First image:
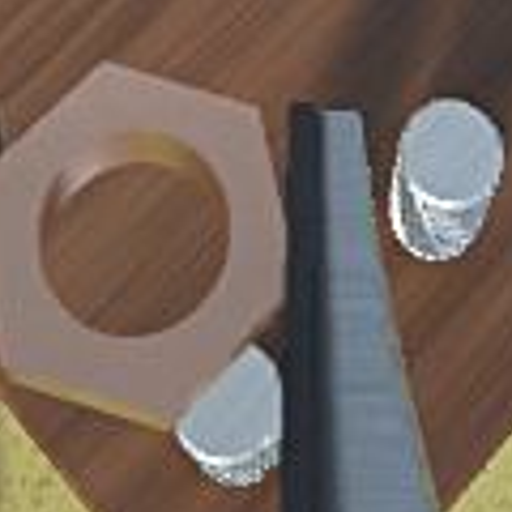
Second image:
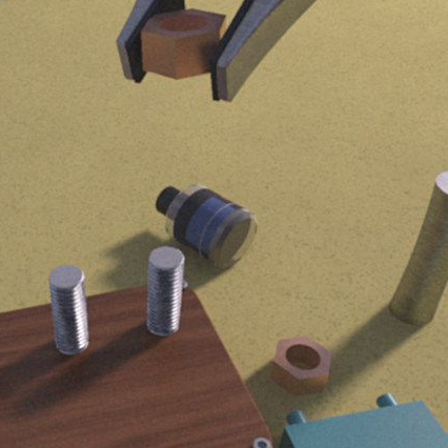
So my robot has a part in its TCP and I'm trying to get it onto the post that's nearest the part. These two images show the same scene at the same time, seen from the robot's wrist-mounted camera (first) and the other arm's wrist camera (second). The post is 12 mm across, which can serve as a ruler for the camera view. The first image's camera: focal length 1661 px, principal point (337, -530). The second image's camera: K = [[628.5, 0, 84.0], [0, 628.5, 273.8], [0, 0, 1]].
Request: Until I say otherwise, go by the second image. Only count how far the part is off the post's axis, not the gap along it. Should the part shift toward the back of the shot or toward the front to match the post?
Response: Toward the back

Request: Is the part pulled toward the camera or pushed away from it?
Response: pulled

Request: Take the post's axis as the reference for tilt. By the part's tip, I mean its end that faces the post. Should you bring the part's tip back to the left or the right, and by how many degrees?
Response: The left, 4°

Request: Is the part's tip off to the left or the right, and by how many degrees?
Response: The right, 4°

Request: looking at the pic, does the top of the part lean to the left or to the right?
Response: left

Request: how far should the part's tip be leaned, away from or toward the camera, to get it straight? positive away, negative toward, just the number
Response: +2°

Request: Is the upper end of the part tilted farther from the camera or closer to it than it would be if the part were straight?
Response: farther

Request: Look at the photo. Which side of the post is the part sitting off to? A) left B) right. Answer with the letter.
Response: B
